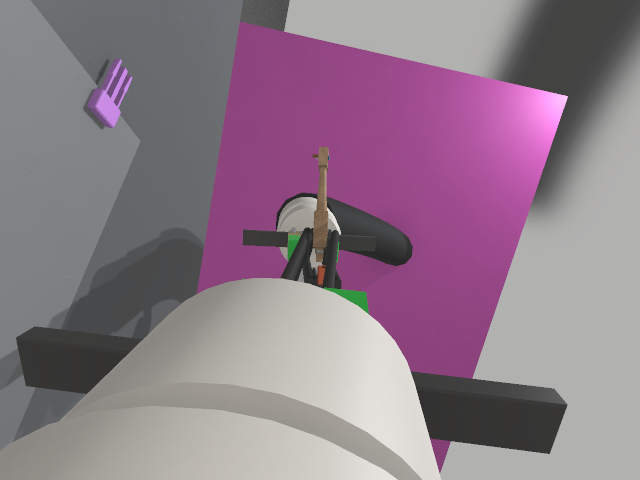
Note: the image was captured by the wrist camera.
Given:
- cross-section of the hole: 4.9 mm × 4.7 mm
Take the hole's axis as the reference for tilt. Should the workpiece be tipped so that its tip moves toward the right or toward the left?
Its tip should move toward the left.
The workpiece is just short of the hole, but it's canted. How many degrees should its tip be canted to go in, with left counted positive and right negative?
+2°
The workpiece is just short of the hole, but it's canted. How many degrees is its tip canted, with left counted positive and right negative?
-2°
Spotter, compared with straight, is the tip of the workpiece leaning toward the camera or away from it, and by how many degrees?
Toward the camera, 14°
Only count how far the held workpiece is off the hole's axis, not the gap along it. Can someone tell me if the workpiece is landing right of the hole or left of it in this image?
It's landing left of it.
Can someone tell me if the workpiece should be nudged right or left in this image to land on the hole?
It should be nudged right.
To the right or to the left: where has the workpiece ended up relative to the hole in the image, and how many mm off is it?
To the left, 3.6 mm
